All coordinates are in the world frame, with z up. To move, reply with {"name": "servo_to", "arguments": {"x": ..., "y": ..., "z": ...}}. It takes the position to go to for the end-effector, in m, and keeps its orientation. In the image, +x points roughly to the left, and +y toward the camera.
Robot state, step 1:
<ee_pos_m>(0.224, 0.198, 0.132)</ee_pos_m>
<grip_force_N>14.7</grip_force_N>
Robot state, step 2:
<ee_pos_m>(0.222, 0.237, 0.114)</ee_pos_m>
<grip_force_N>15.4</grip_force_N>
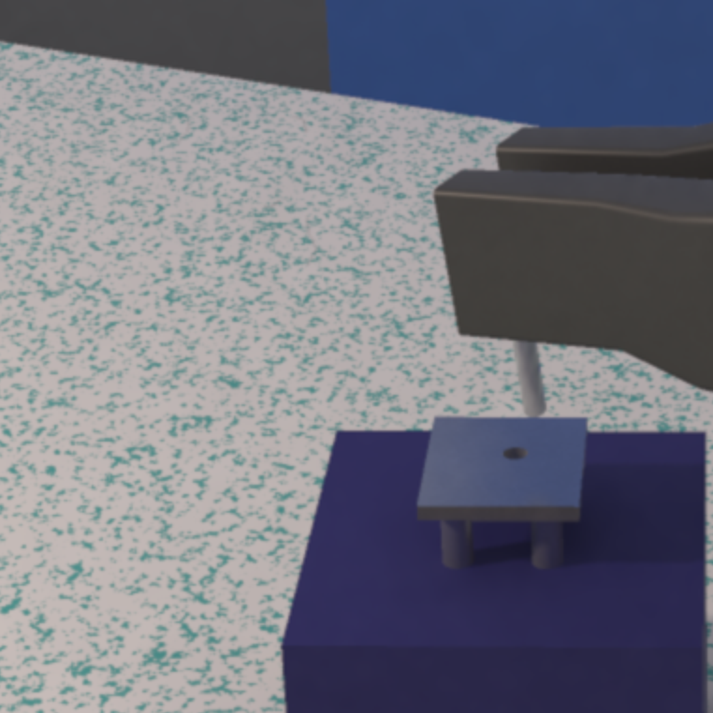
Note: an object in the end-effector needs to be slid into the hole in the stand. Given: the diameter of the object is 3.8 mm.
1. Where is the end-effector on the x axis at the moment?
0.222 m
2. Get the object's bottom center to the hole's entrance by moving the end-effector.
{"name": "servo_to", "arguments": {"x": 0.226, "y": 0.236, "z": 0.105}}
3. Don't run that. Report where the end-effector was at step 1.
(0.224, 0.198, 0.132)
